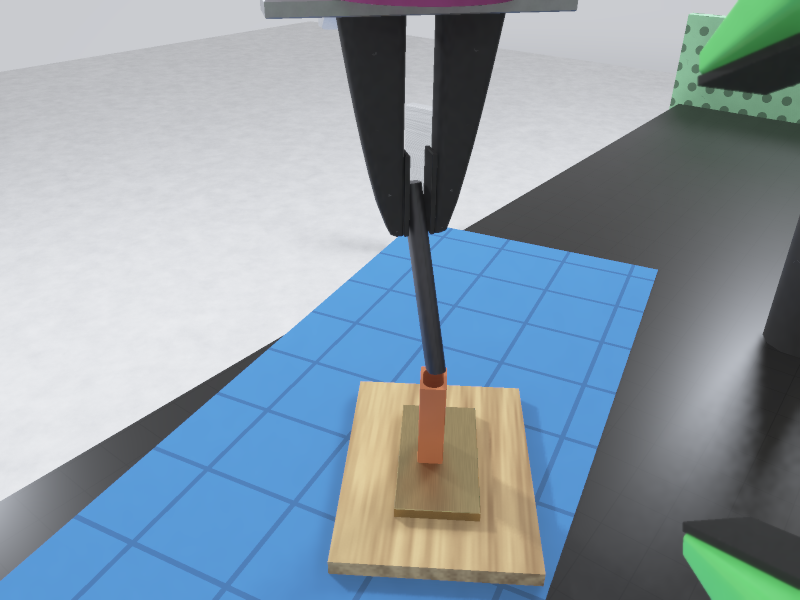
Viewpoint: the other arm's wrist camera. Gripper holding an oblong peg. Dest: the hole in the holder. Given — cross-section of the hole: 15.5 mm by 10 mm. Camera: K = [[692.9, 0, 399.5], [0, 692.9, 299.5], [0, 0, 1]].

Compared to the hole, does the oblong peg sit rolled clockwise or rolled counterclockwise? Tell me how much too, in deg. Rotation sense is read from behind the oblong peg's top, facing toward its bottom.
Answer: Counterclockwise, 18 degrees
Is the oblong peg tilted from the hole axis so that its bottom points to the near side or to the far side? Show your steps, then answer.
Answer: If it were straight, the oblong peg would be seen about 54° from end-on
It's seen about 69° from end-on
Its top leans 69 - 54 = 15° to the far side, so its bottom points to the near side
Answer: Near side
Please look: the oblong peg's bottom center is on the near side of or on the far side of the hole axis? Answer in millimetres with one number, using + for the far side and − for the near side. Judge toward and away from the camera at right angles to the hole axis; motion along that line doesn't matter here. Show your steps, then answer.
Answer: Bottom at (435, 369), hole at (433, 377)
Gap along the axis ≈ 5.2 mm
Pushed straight in, it lands at (435, 378)
Its miss has a component of 0.6 px to the near side
Scale that way ≈ 1.27 px/mm
Offset = 0.6 / 1.27 = 0.5 mm
Answer: -0.5
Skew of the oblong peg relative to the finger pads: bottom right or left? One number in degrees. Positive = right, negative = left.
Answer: 5
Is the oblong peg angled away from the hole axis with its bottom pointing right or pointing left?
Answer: Right
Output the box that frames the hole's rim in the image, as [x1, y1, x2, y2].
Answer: [422, 368, 444, 387]
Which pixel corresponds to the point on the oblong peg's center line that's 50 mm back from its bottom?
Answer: (421, 265)
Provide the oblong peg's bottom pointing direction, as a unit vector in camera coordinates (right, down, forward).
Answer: [0.14, 0.95, 0.26]
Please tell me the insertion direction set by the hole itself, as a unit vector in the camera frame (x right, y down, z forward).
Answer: [-0.01, 0.86, 0.50]
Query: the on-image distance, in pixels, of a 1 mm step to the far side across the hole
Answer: 1.3
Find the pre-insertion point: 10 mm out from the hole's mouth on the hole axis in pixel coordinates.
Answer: (434, 360)
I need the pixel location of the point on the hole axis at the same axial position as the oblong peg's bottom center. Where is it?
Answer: (434, 368)
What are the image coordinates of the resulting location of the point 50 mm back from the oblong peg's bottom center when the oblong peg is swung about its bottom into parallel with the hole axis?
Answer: (440, 274)
